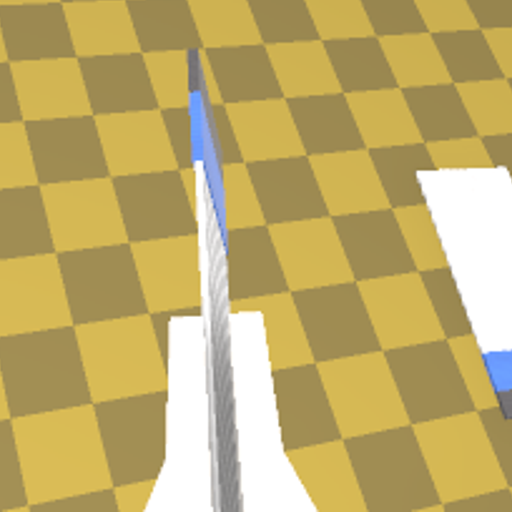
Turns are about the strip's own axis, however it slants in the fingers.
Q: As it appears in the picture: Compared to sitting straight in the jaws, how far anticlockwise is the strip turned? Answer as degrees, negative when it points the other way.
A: 5.1
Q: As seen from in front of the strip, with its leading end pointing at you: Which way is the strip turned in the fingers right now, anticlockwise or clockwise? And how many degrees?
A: 5.1 degrees clockwise
